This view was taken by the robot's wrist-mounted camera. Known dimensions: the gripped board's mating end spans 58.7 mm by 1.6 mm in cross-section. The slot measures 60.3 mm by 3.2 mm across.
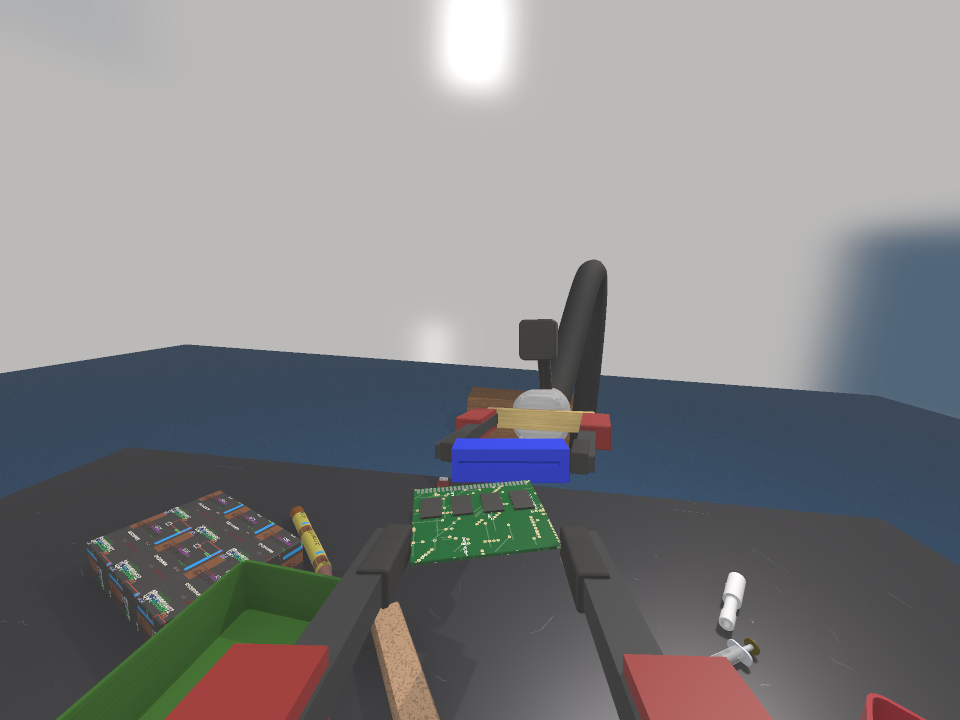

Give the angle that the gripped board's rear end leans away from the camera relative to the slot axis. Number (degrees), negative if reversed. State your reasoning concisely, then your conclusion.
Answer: If it were straight, the gripped board would be seen about 22° from end-on
It's seen about 33° from end-on
Its rear end leans 33 - 22 = 11° further from the camera, so its leading end points nearer to the camera
Answer: +11
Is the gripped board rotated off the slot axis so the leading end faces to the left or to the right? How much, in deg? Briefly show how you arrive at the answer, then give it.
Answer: Leading end at (473, 485)
30 mm back along its center line: (481, 524)
If it were straight, that would be at (468, 512)
The difference has a component of 14.3 px to the right
At about 2.34 px/mm, that's 14.3 / 2.34 = 6.1 mm
Its rear end leans asin(6.1 / 30) = 12° that way, so its leading end points to the left
Answer: Left, 12°
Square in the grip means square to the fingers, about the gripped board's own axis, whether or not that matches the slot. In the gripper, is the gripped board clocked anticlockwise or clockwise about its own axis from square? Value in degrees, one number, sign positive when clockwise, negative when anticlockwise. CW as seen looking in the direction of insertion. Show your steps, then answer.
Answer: Across its leading end, its midline runs from (416, 490) to (527, 481)
Square in the fingers, that would run from (416, 491) to (527, 480)
So it's rolled about 1° clockwise
Answer: +1
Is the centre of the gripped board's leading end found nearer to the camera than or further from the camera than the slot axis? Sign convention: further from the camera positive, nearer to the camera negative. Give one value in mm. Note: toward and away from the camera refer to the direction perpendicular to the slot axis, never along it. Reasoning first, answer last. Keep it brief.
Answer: Leading end at (473, 485), slot at (508, 463)
Gap along the axis ≈ 32.8 mm
Pushed straight in, it lands at (477, 464)
Its miss has a component of 3.1 px further from the camera
Scale that way ≈ 1.66 px/mm
Offset = 3.1 / 1.66 = 1.9 mm
Answer: +1.9
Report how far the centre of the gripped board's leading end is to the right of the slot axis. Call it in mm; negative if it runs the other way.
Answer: -18.8
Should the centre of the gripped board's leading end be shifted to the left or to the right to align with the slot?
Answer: Right
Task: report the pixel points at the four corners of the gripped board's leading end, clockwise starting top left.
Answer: (416, 489), (527, 479), (527, 482), (416, 492)
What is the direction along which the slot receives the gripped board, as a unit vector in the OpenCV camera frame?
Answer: [0.04, -0.04, 1.00]
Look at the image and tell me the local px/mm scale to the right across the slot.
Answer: 1.7
